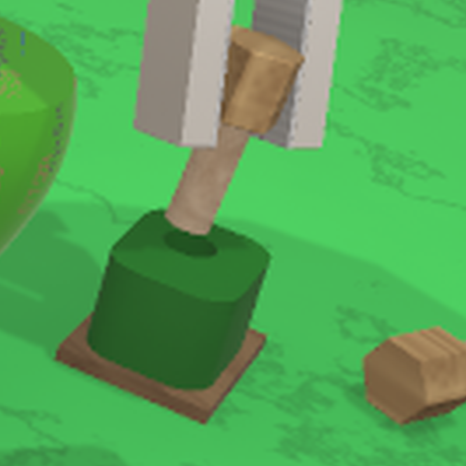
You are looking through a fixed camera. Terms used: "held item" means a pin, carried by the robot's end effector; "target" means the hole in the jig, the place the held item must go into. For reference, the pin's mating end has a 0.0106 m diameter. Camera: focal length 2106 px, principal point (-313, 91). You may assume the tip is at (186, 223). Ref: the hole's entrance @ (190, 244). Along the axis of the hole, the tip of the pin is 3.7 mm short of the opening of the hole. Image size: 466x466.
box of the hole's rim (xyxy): [163, 230, 217, 258]
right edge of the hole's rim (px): (217, 252)
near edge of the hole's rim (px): (186, 255)
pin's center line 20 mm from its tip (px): (219, 147)
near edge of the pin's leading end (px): (184, 230)
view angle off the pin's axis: 70 degrees
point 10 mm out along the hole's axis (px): (201, 206)
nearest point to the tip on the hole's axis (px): (194, 230)

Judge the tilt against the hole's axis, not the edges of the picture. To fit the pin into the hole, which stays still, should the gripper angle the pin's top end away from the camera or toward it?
Angle the top end 5 degrees toward the camera.

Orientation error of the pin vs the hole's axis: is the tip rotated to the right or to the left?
left

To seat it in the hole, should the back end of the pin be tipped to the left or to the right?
left
